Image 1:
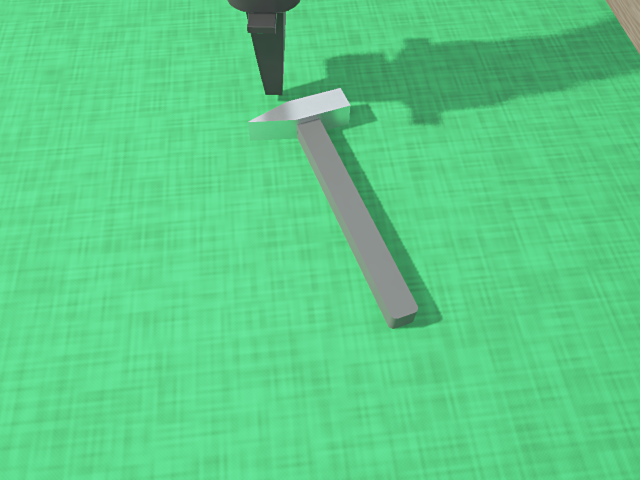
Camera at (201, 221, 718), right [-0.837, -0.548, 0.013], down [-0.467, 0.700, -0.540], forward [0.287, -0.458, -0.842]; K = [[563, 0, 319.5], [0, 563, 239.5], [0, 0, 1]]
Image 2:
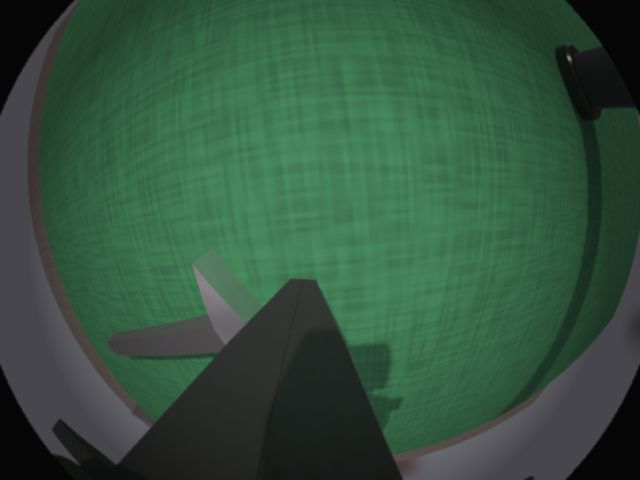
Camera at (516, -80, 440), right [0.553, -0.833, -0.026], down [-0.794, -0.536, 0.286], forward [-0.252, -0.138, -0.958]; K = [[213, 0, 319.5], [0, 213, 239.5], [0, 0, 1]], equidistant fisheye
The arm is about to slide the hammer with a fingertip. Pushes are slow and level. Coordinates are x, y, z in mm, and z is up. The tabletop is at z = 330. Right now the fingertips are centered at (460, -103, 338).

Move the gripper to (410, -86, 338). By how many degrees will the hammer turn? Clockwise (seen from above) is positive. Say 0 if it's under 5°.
0

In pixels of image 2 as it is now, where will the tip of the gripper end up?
(242, 329)

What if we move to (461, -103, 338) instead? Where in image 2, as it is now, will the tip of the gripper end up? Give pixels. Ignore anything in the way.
(303, 290)
